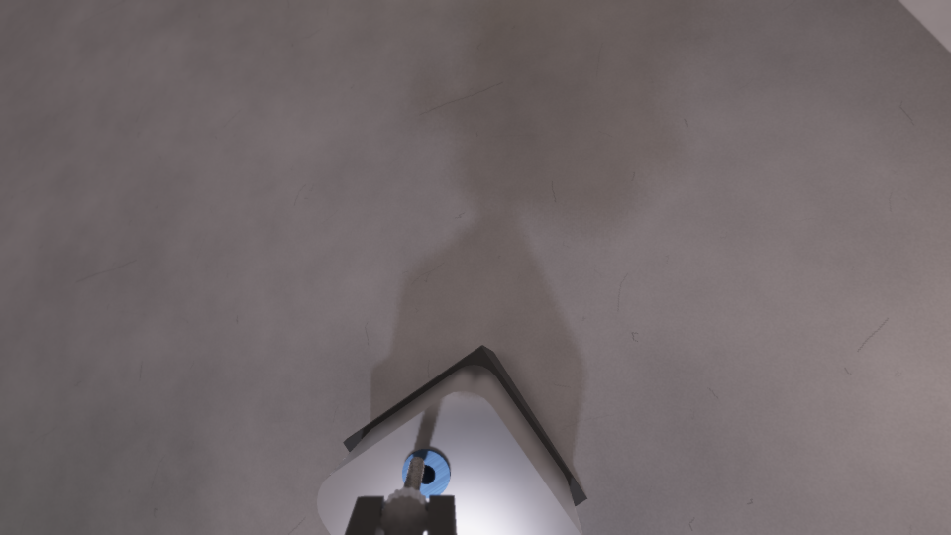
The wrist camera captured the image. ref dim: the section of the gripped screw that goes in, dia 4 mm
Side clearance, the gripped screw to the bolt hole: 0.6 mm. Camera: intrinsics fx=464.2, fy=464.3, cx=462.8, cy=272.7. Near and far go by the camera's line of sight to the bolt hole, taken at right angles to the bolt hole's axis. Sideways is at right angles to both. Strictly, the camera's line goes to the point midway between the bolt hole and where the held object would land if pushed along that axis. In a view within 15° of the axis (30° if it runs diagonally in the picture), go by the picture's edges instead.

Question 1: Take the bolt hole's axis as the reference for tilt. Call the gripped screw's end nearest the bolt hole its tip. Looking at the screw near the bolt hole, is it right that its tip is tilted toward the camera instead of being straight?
No
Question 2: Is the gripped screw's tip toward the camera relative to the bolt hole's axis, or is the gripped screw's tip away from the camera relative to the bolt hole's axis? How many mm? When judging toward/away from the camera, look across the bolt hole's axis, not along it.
3 mm toward
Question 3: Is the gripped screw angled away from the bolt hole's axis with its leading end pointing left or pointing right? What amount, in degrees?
5° left
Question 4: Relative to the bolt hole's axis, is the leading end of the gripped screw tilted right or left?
left
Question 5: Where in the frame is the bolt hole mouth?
(425, 474)
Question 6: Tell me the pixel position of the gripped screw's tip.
(417, 463)
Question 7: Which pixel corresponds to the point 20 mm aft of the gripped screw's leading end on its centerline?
(409, 496)
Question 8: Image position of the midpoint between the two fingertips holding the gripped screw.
(407, 507)
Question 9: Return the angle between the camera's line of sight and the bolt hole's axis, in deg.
25
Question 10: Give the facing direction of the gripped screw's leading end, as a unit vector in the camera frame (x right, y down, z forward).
[-0.02, 0.05, 1.00]
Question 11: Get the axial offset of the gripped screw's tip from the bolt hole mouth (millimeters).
2
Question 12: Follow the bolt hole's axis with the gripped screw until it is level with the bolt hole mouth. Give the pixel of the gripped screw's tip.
(418, 460)
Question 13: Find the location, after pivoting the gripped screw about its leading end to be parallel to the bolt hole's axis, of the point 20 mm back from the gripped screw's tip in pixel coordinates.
(399, 500)
